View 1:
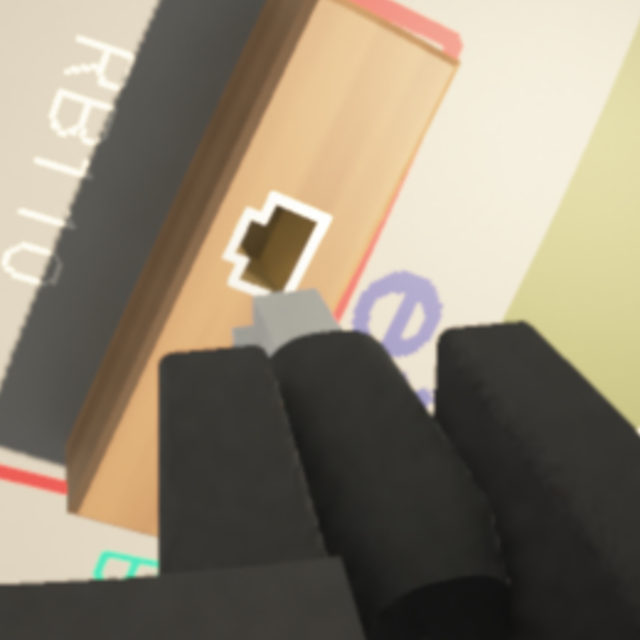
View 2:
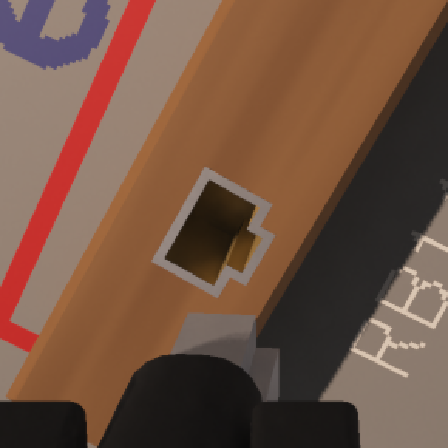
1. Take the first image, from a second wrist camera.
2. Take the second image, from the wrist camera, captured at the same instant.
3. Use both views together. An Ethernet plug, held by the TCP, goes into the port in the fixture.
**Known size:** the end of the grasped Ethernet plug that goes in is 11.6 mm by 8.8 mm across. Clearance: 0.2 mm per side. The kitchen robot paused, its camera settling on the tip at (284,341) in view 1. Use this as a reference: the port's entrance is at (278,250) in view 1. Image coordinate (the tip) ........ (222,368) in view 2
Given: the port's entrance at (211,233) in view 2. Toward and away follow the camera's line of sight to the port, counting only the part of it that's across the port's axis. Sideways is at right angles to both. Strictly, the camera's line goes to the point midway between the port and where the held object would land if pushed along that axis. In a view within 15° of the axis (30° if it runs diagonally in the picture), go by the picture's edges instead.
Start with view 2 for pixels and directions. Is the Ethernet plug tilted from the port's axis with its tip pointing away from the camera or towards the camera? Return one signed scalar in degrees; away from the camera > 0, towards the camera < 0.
2

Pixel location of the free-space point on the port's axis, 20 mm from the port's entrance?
(177,307)

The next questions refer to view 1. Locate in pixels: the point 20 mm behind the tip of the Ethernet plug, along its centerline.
(338,453)

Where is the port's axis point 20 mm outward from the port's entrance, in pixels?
(319,308)

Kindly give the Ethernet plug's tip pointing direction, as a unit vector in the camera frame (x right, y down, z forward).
[-0.12, -0.47, 0.88]

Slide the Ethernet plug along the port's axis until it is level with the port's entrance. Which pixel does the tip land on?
(231,246)

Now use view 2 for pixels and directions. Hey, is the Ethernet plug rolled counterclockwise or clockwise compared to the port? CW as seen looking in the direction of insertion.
Counterclockwise

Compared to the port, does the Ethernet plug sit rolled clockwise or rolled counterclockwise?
Counterclockwise

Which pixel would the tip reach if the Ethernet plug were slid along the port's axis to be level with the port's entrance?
(265,245)

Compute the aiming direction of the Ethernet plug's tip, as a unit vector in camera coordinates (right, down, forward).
[0.08, -0.19, 0.98]

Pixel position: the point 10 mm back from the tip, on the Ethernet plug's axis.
(205,421)
